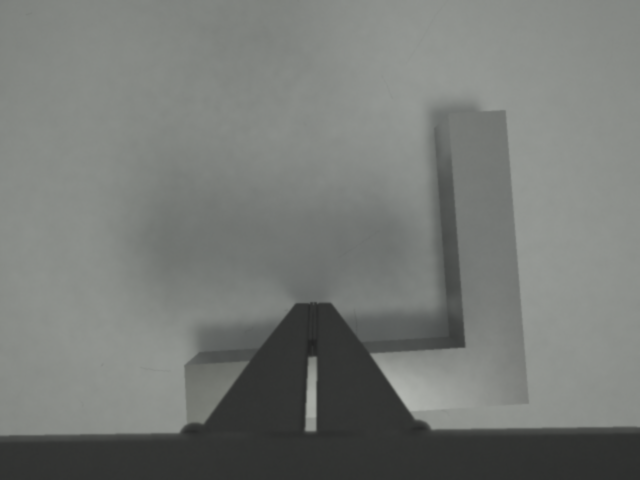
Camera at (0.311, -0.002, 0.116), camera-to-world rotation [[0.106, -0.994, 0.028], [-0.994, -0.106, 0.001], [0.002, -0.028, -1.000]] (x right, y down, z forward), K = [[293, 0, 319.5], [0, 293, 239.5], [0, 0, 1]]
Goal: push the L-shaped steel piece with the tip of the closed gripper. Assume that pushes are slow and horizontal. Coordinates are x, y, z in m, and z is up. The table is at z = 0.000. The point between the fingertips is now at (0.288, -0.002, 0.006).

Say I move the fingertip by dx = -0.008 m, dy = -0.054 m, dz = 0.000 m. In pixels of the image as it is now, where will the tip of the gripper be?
(456, 345)

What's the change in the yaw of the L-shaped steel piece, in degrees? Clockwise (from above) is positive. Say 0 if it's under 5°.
0

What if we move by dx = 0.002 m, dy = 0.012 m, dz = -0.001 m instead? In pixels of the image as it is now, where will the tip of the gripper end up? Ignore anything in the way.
(283, 300)

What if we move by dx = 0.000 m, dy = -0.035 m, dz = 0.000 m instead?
(407, 319)
